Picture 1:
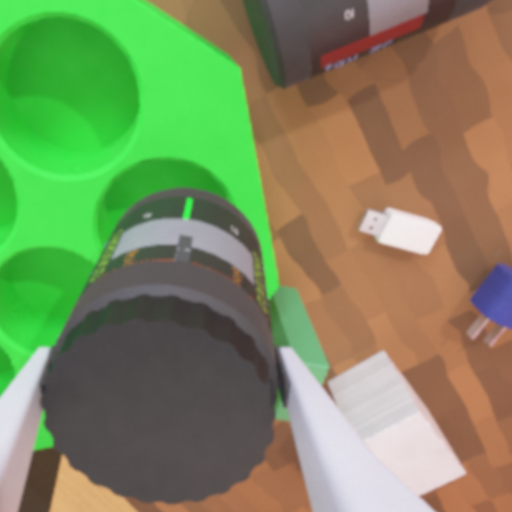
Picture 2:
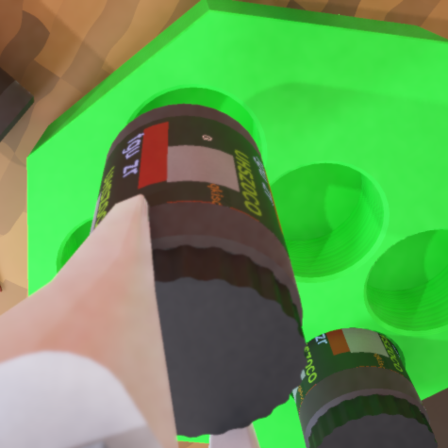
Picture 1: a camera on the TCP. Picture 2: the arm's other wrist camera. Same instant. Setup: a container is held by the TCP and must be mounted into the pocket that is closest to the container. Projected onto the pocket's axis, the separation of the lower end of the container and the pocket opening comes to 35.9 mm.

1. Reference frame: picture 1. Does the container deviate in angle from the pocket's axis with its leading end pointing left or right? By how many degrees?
right, 6 deg
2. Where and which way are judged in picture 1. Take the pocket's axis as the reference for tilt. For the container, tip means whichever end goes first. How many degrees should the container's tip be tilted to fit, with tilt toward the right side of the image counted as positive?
-6°
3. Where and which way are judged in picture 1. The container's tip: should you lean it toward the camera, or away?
toward
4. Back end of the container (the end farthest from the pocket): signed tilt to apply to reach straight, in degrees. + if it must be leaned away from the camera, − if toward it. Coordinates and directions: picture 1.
2°
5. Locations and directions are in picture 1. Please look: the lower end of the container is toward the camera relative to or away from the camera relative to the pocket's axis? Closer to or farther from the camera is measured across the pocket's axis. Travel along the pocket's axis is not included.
toward
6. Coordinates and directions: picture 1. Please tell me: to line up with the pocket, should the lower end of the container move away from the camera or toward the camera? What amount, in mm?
away, 1.0 mm
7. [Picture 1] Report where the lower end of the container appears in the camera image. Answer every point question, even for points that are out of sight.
(184, 260)
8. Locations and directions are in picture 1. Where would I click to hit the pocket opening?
(165, 228)
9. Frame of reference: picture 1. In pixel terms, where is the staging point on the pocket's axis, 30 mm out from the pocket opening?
(165, 257)
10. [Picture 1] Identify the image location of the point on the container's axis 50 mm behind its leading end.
(173, 324)
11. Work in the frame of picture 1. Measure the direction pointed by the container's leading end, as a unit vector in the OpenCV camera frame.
[0.11, -0.45, 0.89]
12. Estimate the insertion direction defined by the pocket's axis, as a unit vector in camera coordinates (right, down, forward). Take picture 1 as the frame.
[0.00, -0.48, 0.88]
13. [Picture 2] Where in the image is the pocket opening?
(193, 157)
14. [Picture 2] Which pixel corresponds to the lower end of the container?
(183, 176)
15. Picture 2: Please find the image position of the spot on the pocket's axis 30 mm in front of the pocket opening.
(194, 185)
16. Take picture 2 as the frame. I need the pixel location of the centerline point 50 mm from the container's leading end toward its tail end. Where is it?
(186, 254)
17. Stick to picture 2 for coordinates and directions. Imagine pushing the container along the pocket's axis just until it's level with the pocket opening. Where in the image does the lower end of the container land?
(183, 144)
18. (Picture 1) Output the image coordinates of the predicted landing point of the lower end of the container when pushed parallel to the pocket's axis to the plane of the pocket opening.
(182, 226)
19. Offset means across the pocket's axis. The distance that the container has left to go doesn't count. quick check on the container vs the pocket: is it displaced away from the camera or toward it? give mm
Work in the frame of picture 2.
toward the camera, 6.7 mm
